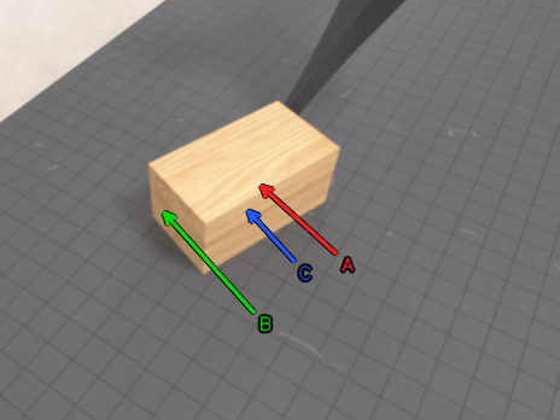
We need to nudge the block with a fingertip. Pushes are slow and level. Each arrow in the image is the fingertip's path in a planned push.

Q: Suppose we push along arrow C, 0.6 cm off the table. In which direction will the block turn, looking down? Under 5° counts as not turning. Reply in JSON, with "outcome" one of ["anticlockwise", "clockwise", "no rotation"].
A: {"outcome": "no rotation"}
